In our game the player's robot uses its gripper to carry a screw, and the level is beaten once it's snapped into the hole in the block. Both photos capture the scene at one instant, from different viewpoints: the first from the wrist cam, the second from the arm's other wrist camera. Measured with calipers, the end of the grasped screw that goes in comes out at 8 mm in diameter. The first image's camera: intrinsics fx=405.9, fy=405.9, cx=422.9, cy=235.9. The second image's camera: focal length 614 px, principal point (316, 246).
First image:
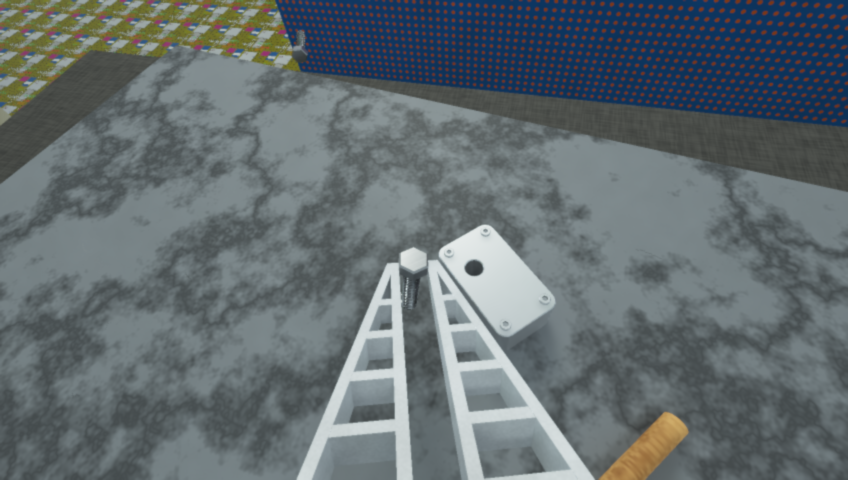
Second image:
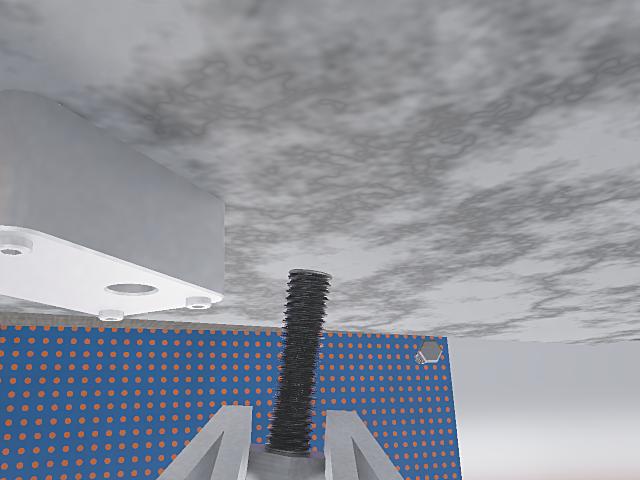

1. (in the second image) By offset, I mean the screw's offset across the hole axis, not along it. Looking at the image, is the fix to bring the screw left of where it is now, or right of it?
The fix is to bring it left.
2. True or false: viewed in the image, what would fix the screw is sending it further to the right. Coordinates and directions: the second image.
False
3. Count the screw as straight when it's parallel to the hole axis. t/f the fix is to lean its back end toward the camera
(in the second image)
true
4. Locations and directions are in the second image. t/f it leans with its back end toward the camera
false
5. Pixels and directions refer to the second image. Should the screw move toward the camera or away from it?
away
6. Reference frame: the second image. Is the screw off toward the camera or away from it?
toward
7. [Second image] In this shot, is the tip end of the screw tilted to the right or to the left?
It's tilted to the right.
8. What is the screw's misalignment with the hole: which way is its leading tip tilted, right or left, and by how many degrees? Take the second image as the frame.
Right, 9 degrees
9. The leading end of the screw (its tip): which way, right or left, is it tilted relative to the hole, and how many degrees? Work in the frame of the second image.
Right, 9°
